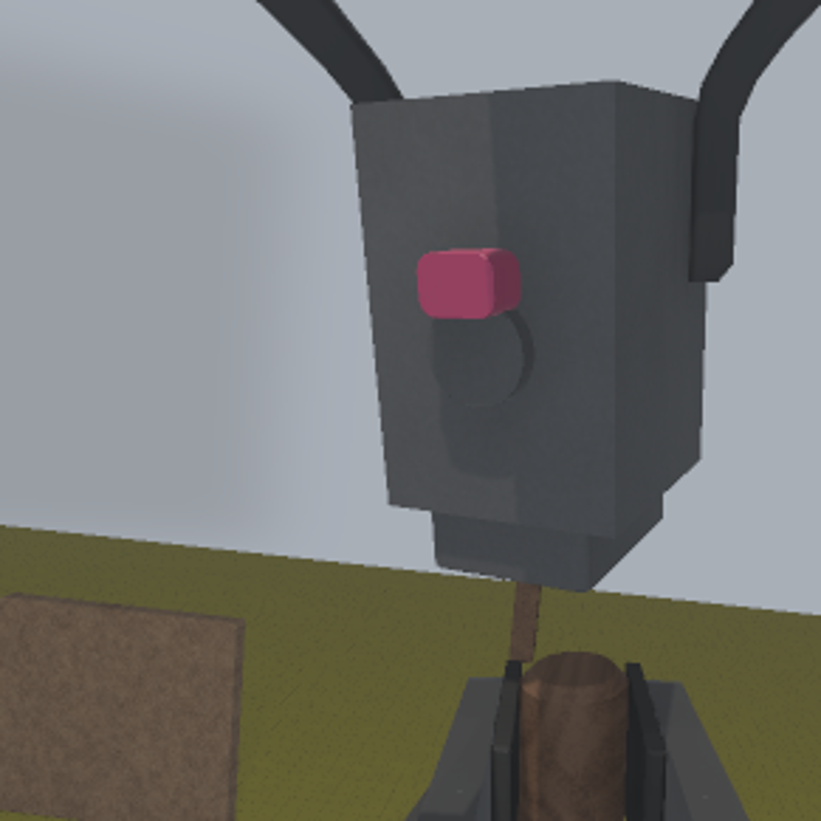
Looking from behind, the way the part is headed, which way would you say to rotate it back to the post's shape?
Counterclockwise.

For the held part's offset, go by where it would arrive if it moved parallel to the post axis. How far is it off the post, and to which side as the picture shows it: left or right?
3.2 mm to the left

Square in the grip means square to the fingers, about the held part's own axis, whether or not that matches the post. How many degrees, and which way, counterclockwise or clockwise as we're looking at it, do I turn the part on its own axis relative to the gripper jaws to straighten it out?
18 degrees counterclockwise

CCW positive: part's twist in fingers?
-18°

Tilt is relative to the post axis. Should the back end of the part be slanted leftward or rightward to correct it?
It should be slanted rightward.

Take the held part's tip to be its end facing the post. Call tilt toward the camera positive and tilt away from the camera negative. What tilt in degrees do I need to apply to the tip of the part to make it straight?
+14°
